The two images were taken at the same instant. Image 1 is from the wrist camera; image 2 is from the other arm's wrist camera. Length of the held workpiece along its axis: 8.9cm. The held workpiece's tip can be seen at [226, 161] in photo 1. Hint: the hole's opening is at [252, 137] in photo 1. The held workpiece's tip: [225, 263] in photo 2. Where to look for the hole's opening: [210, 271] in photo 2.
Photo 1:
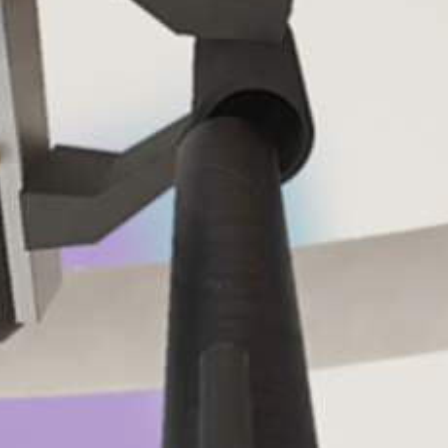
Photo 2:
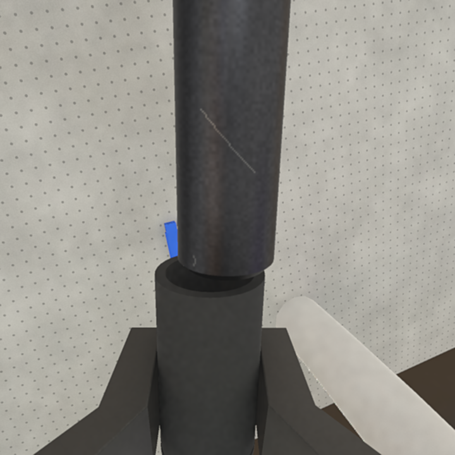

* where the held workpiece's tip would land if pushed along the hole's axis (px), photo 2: [225, 281]
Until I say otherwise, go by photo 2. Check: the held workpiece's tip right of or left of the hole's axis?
right
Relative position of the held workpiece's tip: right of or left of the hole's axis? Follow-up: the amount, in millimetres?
right, 3.0 mm
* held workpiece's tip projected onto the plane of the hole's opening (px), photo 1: [226, 151]
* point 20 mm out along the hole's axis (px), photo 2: [211, 172]
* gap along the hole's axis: 3.8 mm
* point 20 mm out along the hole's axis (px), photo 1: [258, 189]
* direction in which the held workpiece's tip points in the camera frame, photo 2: [-0.02, 0.95, 0.30]
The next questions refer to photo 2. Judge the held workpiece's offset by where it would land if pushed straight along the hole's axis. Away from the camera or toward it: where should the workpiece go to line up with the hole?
Away from it
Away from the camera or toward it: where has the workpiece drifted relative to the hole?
Toward it
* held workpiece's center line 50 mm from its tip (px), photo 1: [233, 322]
